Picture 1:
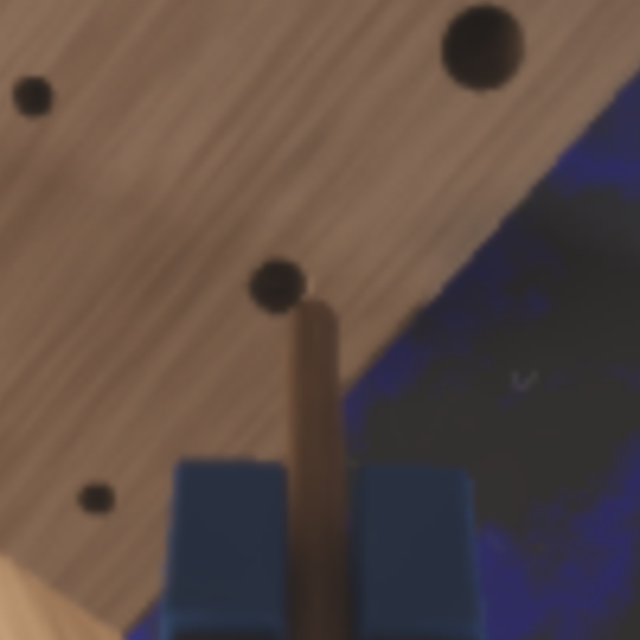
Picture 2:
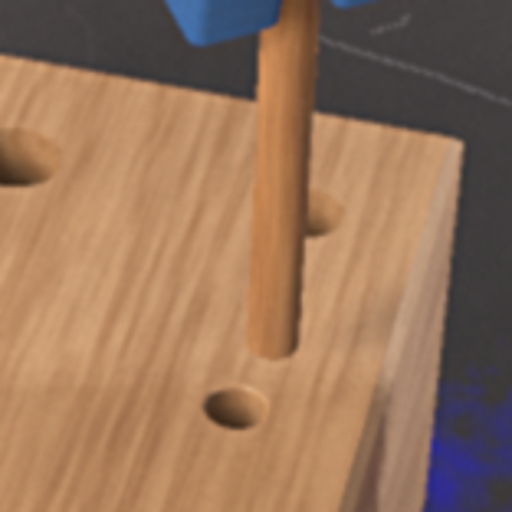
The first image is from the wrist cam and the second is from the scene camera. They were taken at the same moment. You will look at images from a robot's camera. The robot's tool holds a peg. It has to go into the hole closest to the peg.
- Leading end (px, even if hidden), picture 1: [312, 321]
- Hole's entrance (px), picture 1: [278, 287]
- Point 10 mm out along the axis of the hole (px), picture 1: [282, 320]
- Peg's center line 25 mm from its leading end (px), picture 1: [314, 430]
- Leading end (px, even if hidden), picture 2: [272, 344]
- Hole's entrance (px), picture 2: [235, 407]
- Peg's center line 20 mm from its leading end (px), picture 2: [280, 197]
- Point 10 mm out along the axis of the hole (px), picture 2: [240, 331]
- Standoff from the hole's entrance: 8 mm
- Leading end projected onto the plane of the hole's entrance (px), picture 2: [268, 404]
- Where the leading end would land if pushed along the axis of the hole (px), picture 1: [308, 294]
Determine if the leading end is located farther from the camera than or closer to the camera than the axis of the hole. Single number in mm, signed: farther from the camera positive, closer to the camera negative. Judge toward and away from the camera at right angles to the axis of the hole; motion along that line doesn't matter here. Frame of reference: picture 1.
1
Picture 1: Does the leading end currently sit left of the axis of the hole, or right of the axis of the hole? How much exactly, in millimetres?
3 mm right
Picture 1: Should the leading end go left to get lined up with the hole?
Yes
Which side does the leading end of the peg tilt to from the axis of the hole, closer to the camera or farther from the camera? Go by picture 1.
Closer
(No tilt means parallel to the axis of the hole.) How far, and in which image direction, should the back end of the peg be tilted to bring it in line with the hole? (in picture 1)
2.9° to the right
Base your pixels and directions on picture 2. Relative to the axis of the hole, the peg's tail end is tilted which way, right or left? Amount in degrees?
0.8 degrees left
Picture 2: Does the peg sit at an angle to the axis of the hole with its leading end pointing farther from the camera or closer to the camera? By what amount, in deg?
3.8 degrees farther
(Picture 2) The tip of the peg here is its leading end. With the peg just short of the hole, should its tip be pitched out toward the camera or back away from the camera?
Out toward the camera
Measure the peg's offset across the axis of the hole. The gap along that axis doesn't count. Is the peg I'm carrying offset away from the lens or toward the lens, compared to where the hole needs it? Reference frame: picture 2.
It's offset away from the lens.
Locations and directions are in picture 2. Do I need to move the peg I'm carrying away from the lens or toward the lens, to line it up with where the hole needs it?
I need to move it toward the lens.
